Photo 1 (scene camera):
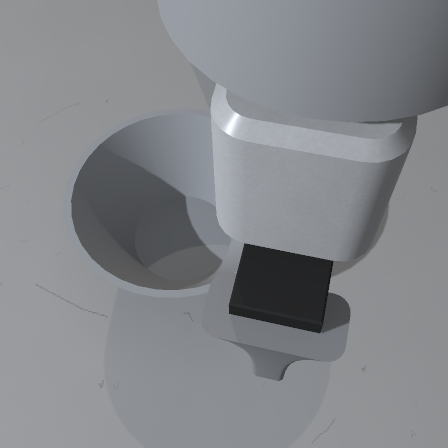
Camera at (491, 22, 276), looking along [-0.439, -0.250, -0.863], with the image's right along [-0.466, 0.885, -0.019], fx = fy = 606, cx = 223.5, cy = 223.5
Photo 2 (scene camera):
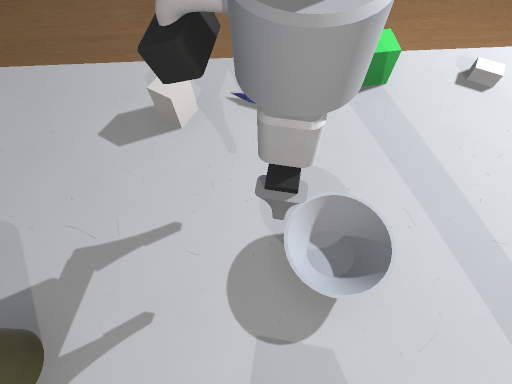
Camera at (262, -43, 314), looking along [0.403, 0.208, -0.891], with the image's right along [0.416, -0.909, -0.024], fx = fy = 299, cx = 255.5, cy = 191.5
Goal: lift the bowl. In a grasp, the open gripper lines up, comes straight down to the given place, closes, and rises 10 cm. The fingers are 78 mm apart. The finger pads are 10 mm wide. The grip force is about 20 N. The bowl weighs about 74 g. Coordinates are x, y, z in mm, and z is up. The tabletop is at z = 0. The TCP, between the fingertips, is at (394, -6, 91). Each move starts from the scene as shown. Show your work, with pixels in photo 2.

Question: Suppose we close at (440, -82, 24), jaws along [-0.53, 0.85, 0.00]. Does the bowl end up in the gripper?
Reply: Open fingertips: (328, 196) and (399, 187)
Their height above the table: 24 mm
Way in: a finger hits the bowl at (332, 192).
Answer: No

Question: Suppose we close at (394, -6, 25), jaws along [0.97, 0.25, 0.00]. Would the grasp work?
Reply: Open fingertips: (276, 236) and (286, 170)
Their height above the table: 25 mm
Way in: clear.
Between the pads: nothing. They close 2 mm to the side of it.
Answer: No
